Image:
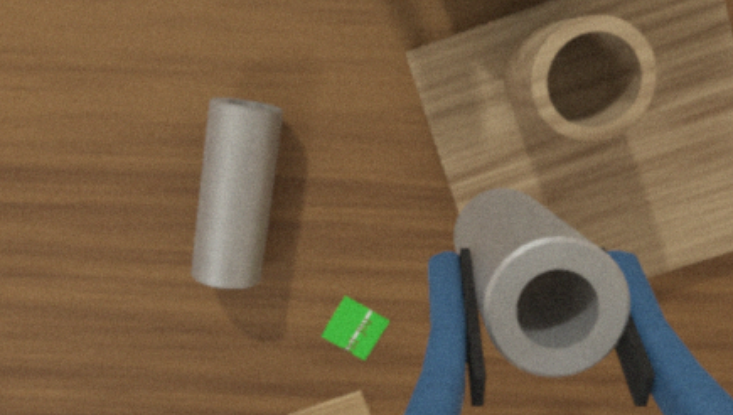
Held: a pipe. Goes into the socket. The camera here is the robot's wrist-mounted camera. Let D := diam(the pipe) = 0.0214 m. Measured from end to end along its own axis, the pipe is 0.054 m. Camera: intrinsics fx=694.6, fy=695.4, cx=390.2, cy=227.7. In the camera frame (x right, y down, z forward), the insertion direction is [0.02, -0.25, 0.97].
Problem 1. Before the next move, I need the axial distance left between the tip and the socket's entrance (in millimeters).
13.8
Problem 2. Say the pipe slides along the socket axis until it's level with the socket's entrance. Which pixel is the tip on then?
[494, 221]
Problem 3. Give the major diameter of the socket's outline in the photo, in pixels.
99
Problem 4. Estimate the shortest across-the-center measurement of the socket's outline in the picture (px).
91
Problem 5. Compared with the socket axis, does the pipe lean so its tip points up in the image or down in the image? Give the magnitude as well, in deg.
4 degrees down
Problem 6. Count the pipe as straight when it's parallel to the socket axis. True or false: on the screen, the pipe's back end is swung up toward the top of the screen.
True
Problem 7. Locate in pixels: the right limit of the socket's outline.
[641, 80]
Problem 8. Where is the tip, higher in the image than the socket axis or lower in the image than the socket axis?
lower
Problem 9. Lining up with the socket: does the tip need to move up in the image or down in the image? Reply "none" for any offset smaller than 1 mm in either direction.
up
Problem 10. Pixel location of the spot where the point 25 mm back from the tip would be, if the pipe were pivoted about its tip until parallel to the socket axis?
[520, 270]
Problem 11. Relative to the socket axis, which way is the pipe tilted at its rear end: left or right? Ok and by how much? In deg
1 degree right
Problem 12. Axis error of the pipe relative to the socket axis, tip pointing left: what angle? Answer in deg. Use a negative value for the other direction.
1
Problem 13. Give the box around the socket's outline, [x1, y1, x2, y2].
[547, 31, 641, 127]
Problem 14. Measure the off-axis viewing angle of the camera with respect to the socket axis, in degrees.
15
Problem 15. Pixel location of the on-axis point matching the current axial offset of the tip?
[611, 82]
